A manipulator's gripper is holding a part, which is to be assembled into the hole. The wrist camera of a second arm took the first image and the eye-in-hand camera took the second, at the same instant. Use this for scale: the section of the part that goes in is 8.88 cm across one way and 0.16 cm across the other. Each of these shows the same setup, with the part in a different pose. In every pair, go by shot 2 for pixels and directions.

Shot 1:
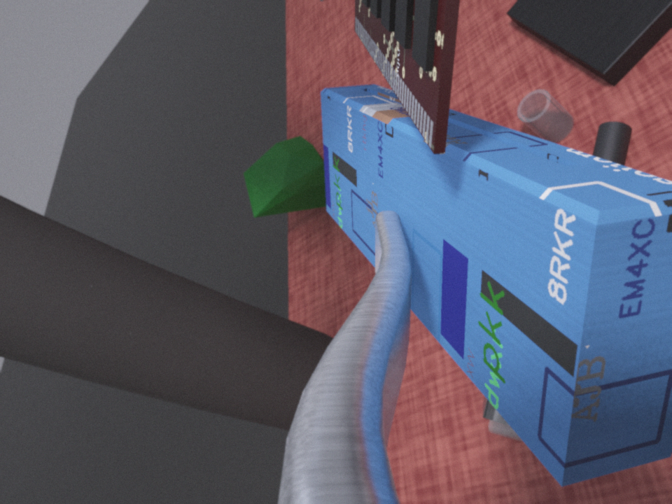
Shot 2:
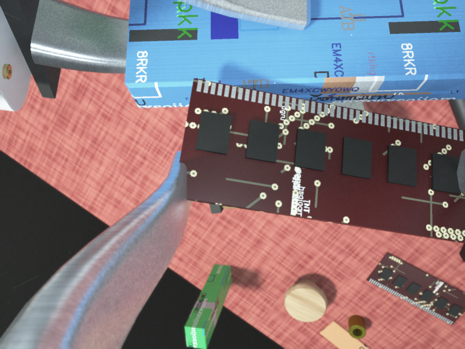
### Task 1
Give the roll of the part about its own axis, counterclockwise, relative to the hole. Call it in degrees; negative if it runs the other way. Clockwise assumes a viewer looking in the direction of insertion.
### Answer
-11
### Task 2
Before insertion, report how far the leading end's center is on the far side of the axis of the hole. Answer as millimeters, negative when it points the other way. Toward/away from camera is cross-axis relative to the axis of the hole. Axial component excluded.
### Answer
-8
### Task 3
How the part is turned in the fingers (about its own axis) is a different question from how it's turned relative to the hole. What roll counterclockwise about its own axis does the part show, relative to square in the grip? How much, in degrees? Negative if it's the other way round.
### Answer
-11

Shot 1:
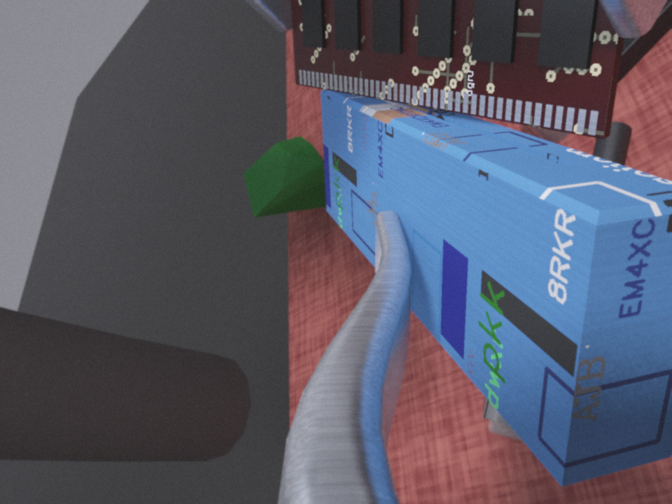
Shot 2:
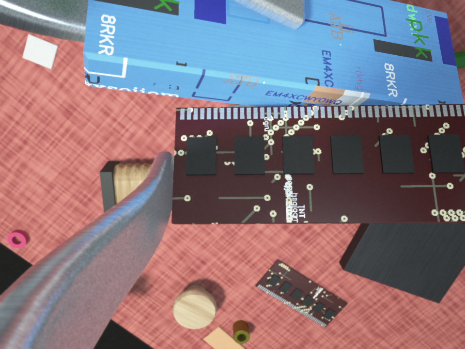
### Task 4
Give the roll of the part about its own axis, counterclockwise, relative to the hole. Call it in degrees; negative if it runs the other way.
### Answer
19
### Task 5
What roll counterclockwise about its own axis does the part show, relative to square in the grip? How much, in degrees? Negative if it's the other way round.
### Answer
0
